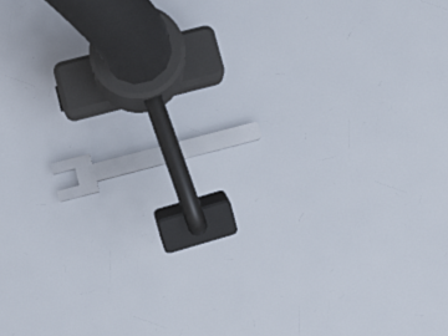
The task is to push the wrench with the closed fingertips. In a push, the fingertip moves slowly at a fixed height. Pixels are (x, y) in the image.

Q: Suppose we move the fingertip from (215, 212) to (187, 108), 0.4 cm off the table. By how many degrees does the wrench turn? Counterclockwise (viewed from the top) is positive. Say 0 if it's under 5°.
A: 31
